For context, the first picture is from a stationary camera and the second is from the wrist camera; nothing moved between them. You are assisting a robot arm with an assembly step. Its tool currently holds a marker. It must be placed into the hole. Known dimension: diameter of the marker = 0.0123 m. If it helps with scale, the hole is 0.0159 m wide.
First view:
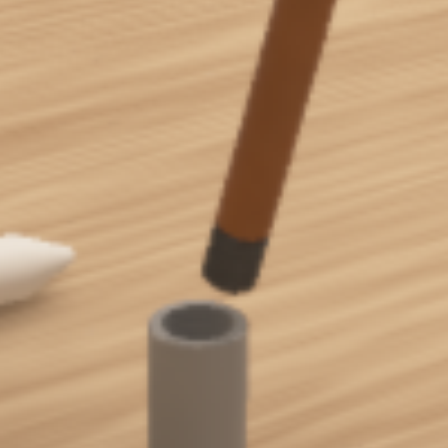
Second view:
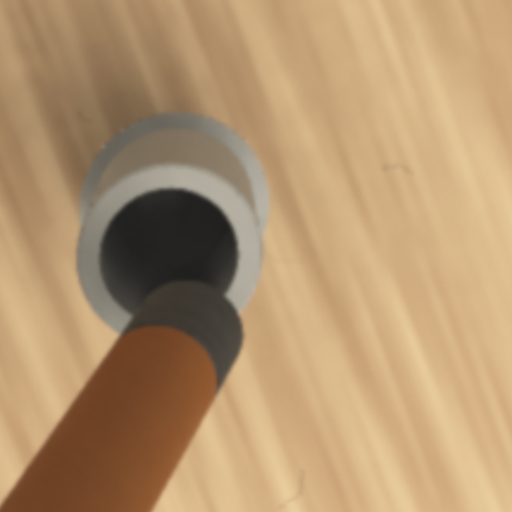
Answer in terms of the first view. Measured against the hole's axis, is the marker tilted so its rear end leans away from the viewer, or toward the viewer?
toward

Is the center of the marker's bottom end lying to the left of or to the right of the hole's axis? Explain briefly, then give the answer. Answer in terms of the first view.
Leading end at (228, 279), hole at (198, 322)
Gap along the axis ≈ 8.0 mm
Pushed straight in, it lands at (227, 313)
Its miss has a component of 29.7 px to the right
Scale that way ≈ 4.7 px/mm
Offset = 29.7 / 4.7 = 6.3 mm
So: right

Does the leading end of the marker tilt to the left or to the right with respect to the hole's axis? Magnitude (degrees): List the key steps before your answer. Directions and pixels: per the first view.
Leading end at (228, 279)
50 mm back along its center line: (281, 84)
If it were straight, that would be at (229, 59)
The difference has a component of 51.8 px to the right
At about 4.83 px/mm, that's 51.8 / 4.83 = 10.7 mm
Its rear end leans asin(10.7 / 50) = 12° that way, so its leading end points to the left
So: left, 12°

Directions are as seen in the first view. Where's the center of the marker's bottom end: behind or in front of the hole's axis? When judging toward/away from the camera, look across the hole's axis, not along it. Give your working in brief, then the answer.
Leading end at (228, 279), hole at (198, 322)
Gap along the axis ≈ 8.0 mm
Pushed straight in, it lands at (227, 313)
Its miss has a component of 8.8 px away from the viewer
Scale that way ≈ 2.23 px/mm
Offset = 8.8 / 2.23 = 3.9 mm
So: behind
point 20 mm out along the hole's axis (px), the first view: (198, 235)
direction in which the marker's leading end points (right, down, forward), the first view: [-0.22, 0.89, 0.40]
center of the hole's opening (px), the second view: (168, 256)
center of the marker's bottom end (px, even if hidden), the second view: (190, 329)
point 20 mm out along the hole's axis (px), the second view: (165, 286)
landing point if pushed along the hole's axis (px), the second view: (190, 316)

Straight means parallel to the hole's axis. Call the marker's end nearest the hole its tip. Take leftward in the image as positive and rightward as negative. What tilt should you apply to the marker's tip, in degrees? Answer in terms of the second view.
12°

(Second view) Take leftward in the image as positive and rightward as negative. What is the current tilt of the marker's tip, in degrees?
-12°
